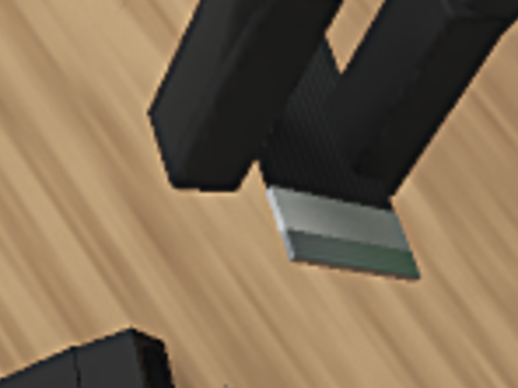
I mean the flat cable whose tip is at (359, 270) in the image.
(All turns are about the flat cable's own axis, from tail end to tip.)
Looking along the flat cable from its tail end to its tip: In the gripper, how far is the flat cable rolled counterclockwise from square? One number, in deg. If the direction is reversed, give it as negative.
14
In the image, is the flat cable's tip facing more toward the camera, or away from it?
toward
